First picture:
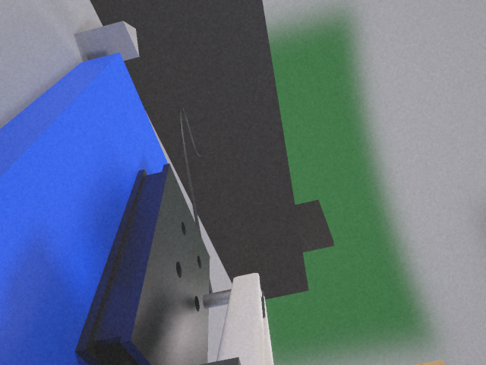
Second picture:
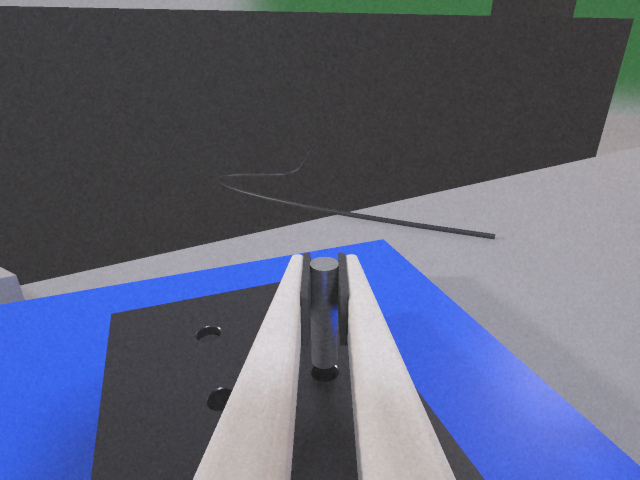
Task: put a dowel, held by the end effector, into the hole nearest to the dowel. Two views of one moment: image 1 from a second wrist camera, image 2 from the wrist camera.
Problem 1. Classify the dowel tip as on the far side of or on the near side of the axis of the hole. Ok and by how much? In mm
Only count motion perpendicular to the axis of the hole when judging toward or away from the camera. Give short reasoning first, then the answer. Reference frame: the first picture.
The first picture: tip at (204, 301), hole at (197, 303)
The second picture: tip at (324, 359), hole at (324, 371)
Let g be the gap along the axis, d the offset away from the first picture's camera, and s the offset downward in the first picture
s ≈ -0.2 mm
In the first picture it looks 3.9 mm out along the axis: 0.96 g + 0.27 d = 3.9
In the second picture it looks -0.1 mm across the axis (right is positive): 0.55 d + 0.84 s = -0.1
Solving: g = 4.0 mm, d = 0.1 mm
So: far side, 0.1 mm
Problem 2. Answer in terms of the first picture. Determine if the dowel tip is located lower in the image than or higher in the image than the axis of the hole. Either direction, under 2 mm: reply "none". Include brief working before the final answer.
Tip at (204, 301), hole at (197, 303)
Gap along the axis ≈ 4.0 mm
Pushed straight in, it lands at (197, 303)
Its miss has a component of 0.3 px toward the top of the picture
Scale that way ≈ 1.99 px/mm
Offset = 0.3 / 1.99 = 0.2 mm
So: none
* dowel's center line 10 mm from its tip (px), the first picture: (222, 298)
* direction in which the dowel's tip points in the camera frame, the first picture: [-0.97, 0.22, 0.07]
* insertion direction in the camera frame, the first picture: [-0.97, 0.22, 0.07]
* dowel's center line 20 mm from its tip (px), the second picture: (324, 299)
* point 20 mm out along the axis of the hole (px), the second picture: (324, 312)
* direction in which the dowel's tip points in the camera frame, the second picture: [0.00, 0.90, 0.43]
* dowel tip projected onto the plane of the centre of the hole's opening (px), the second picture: (324, 371)
